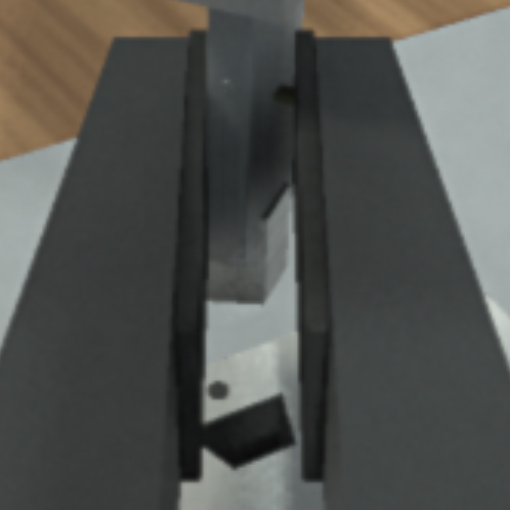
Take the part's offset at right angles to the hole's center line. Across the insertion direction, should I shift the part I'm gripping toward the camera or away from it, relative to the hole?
I should shift it toward the camera.
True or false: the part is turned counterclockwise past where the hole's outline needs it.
True
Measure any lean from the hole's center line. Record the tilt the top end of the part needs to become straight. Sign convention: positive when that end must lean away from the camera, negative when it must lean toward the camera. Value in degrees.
-2°
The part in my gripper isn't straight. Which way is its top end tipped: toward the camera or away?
Away from the camera.
